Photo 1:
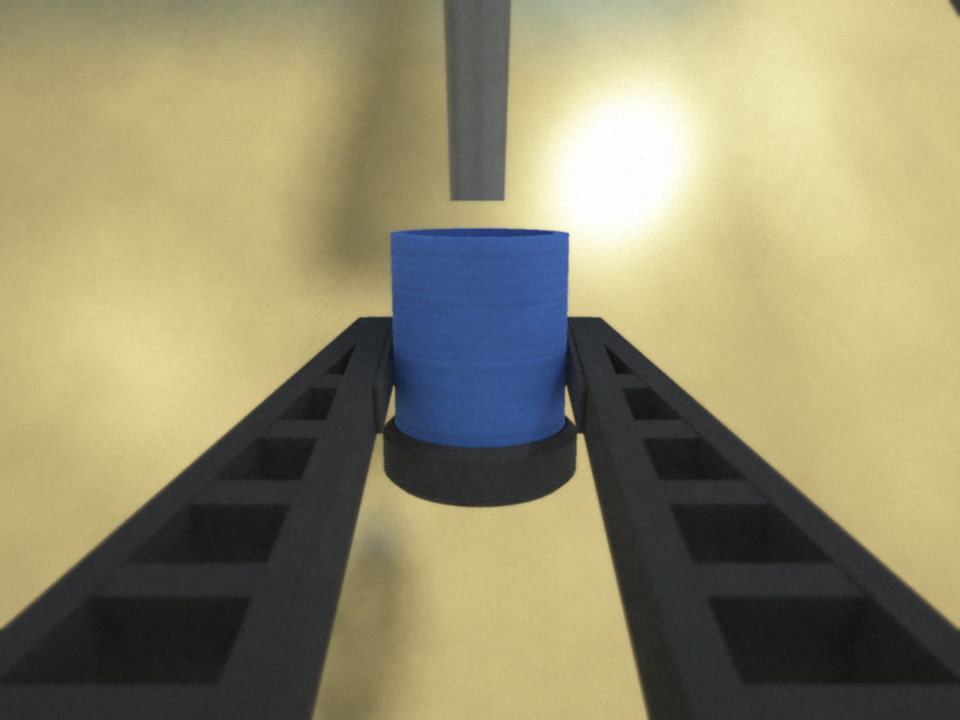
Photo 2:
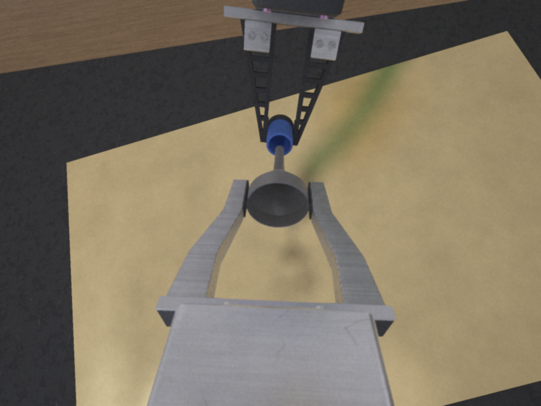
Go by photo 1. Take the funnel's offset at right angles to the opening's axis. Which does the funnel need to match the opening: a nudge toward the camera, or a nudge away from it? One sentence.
It needs a nudge toward the camera.
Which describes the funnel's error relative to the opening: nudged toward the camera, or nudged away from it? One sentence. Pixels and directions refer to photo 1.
It's nudged away from the camera.
